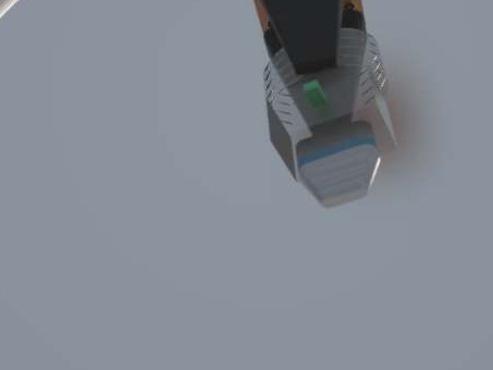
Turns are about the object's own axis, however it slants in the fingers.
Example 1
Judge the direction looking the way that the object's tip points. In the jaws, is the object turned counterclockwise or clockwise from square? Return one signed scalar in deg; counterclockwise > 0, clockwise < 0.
-11

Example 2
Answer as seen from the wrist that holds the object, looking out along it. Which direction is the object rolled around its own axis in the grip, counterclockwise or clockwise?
Clockwise

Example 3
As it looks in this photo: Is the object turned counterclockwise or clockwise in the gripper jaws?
Counterclockwise
